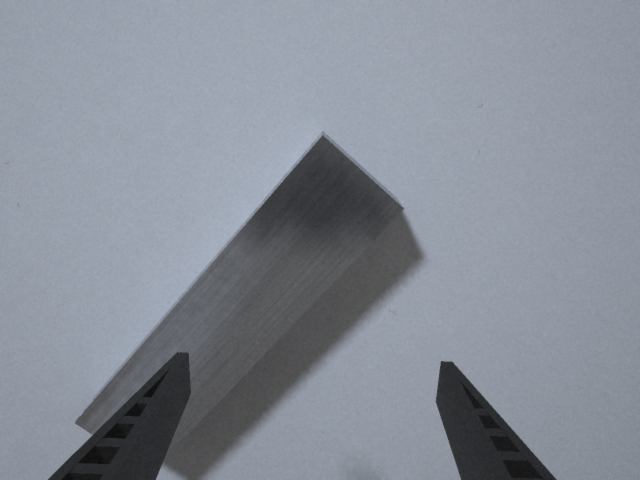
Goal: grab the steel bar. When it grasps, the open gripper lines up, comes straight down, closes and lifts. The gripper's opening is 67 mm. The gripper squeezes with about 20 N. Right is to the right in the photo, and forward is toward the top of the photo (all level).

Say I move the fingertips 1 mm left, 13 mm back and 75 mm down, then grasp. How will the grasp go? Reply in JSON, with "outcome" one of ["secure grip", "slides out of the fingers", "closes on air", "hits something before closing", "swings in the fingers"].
{"outcome": "hits something before closing"}

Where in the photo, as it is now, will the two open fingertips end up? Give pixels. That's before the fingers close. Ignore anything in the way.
(237, 300) and (391, 305)

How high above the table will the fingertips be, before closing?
10 mm
